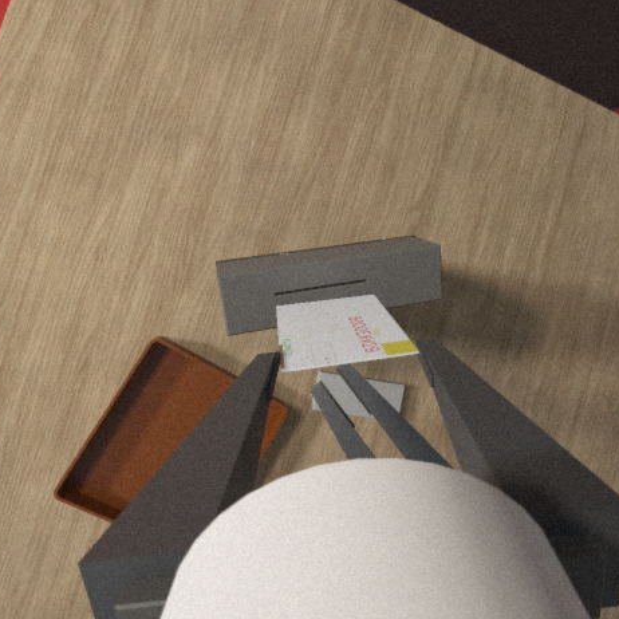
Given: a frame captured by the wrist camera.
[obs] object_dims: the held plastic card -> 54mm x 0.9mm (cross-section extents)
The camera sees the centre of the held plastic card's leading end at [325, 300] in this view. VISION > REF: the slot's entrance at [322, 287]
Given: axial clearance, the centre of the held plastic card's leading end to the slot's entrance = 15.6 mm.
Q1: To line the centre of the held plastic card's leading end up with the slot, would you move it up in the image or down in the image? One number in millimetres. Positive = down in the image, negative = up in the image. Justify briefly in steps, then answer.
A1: Tip at [325, 300], slot at [322, 287]
Gap along the axis ≈ 15.6 mm
Pushed straight in, it lands at [319, 294]
Its miss has a component of 6.3 px down in the image
Scale that way ≈ 1.67 px/mm
Offset = 6.3 / 1.67 = 3.8 mm
=> -3.8
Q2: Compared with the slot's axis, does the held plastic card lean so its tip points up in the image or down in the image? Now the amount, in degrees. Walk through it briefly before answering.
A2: Tip at [325, 300]
50 mm back along its center line: [338, 331]
If it were straight, that would be at [350, 328]
The difference has a component of 1.5 px down in the image
At about 2.09 px/mm, that's 1.5 / 2.09 = 0.7 mm
Its rear end leans asin(0.7 / 50) = 1° that way, so its tip points up in the image
=> Up, 1°
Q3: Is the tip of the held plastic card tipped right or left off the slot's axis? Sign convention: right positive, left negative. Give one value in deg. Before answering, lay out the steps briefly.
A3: Tip at [325, 300]
50 mm back along its center line: [338, 331]
If it were straight, that would be at [350, 328]
The difference has a component of 11.4 px left
At about 2.14 px/mm, that's 11.4 / 2.14 = 5.3 mm
Its rear end leans asin(5.3 / 50) = 6° that way, so its tip points right
=> 6
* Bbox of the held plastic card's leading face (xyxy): [278, 294, 371, 307]
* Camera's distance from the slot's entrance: 28.3 cm
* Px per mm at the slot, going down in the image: 1.7
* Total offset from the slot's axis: 4.1 mm
